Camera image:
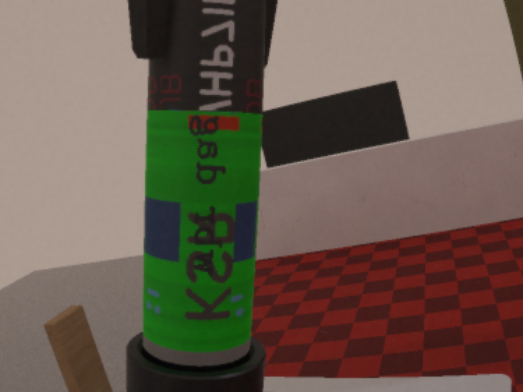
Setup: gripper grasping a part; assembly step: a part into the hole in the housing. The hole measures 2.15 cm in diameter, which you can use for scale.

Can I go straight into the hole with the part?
Yes. It's lined up and straight, so slide it straight in.

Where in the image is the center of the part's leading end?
(196,345)

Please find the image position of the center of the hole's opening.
(196,347)

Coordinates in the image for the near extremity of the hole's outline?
(195,370)

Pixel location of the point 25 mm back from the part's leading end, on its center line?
(201,219)

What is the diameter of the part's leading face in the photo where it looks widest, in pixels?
106

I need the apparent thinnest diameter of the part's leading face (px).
41

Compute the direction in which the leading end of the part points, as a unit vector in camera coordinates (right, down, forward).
[-0.03, 0.99, 0.15]

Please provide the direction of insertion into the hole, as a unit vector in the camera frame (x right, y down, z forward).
[-0.03, 0.99, 0.15]

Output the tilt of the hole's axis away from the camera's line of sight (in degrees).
67

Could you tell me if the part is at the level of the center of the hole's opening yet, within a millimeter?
Yes

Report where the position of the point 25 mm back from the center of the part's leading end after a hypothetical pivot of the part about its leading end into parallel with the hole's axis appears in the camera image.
(201,219)

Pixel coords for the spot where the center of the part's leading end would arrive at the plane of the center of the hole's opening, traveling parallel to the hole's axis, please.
(196,347)

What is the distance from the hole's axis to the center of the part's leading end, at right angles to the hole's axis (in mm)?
0

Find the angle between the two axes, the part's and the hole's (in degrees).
0
